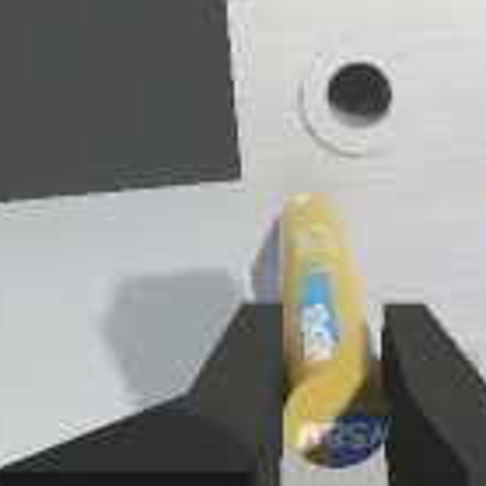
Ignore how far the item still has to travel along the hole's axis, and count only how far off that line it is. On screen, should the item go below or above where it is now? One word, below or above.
above

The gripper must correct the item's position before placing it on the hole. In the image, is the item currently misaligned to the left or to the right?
To the left

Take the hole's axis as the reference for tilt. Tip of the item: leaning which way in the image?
Left

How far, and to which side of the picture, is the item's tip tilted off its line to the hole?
1.8° to the left
